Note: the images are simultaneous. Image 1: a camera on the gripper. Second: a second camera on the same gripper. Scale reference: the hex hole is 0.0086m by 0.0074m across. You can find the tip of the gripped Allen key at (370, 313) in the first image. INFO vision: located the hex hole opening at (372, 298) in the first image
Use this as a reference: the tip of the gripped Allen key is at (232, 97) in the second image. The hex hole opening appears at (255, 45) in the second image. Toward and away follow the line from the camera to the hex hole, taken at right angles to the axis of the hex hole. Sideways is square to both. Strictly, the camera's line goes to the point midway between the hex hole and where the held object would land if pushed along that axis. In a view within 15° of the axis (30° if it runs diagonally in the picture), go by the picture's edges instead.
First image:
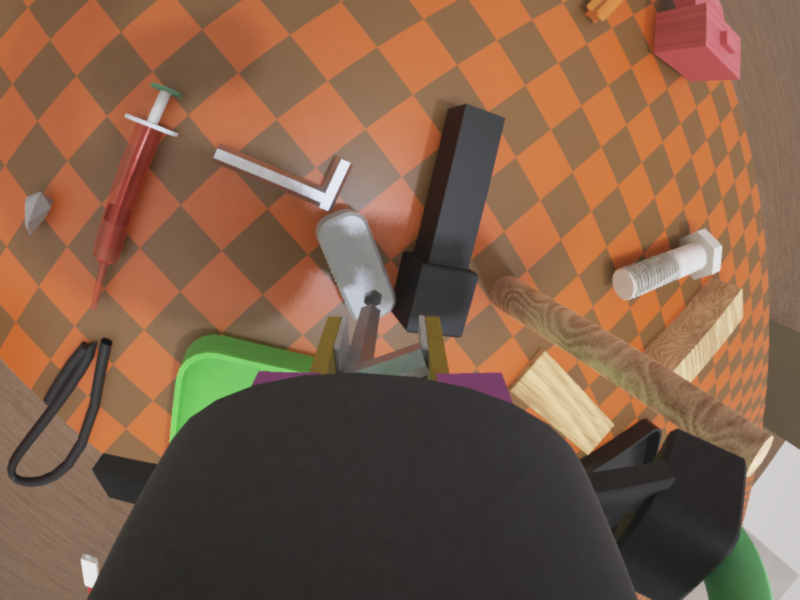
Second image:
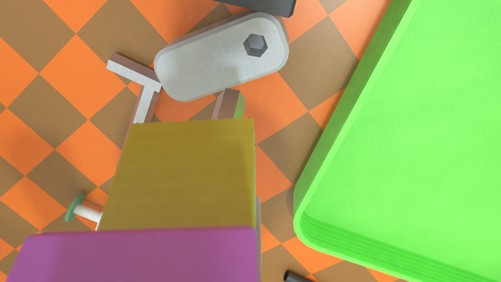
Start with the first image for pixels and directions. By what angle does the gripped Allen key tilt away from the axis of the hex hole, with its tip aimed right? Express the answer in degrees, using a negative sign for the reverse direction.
17

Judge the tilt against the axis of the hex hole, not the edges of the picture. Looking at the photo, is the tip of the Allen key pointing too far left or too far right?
It's pointing too far right.

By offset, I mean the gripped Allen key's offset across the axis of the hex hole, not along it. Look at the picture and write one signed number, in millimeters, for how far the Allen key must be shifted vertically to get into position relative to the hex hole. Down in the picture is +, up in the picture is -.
+4.0 mm

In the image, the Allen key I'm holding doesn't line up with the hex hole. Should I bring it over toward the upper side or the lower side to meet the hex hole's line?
lower

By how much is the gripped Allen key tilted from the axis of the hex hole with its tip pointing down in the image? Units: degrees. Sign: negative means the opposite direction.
2
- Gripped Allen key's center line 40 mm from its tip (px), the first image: (359, 362)
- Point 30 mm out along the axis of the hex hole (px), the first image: (391, 324)
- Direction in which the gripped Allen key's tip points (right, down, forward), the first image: [0.00, -0.29, 0.96]
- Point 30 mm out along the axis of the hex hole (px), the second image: (244, 76)
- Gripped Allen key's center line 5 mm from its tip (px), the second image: (229, 109)
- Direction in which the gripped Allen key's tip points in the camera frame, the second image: [0.13, -0.73, 0.67]
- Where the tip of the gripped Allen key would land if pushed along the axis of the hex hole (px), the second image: (244, 66)
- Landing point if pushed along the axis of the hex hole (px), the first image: (355, 291)

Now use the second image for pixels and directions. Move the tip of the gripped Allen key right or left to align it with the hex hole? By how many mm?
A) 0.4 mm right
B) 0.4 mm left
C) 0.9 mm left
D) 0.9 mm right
D
